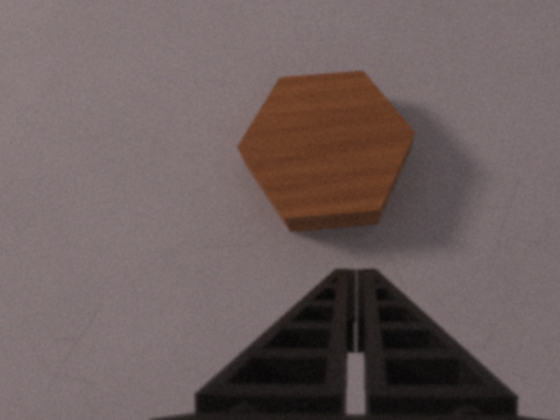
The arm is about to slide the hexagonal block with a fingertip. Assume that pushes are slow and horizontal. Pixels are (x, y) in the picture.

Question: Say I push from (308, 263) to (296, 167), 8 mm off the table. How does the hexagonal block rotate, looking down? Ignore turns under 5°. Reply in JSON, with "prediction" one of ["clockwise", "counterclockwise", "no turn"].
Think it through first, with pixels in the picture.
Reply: In the picture, it goes mostly up.
The center of mass is at (327, 149).
The push's line passes left of the center of mass.
Pushing up, left of the center of mass, turns it clockwise.
Answer: {"prediction": "clockwise"}
